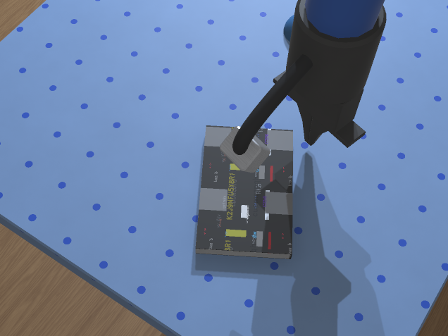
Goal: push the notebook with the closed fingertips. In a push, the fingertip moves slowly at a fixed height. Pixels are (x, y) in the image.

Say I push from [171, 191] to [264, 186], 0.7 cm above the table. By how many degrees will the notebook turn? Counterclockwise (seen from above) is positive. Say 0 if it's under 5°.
0

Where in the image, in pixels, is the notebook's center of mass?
[246, 189]

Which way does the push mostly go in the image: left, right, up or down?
right
